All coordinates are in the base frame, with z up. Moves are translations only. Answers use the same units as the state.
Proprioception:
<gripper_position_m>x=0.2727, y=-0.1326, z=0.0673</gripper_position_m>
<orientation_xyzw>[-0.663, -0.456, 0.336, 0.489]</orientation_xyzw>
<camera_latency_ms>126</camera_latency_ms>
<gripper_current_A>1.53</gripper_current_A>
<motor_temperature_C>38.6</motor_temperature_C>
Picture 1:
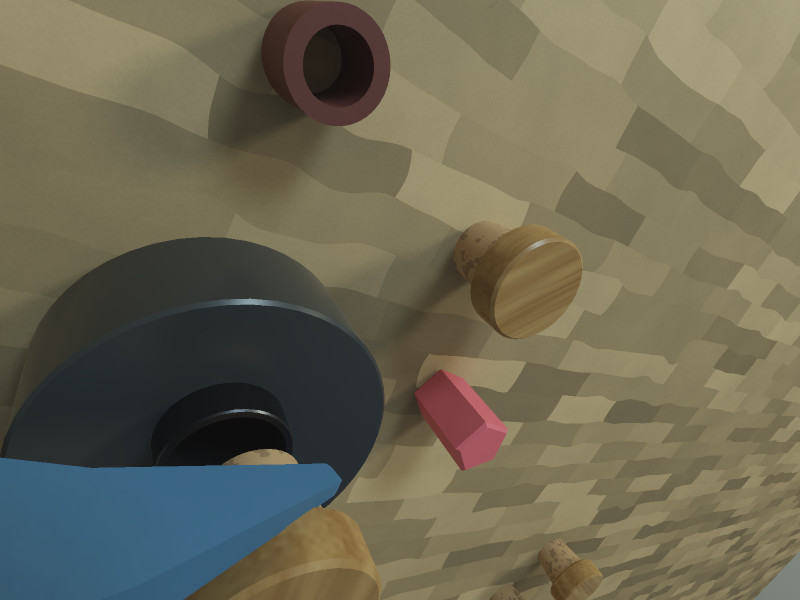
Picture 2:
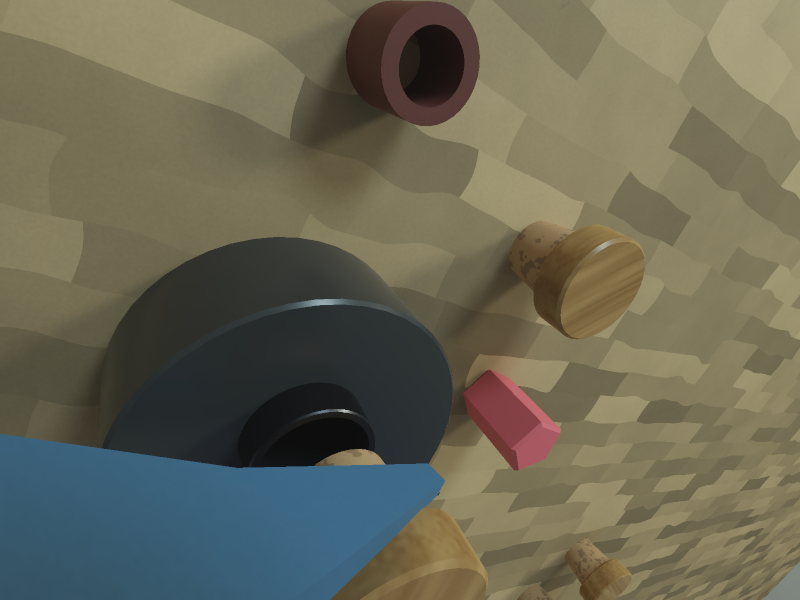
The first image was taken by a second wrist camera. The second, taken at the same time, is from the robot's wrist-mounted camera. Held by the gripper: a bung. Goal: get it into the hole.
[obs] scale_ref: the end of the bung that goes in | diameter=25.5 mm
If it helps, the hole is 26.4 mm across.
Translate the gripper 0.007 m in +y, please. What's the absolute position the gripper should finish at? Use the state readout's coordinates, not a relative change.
x=0.2727, y=-0.1256, z=0.0673
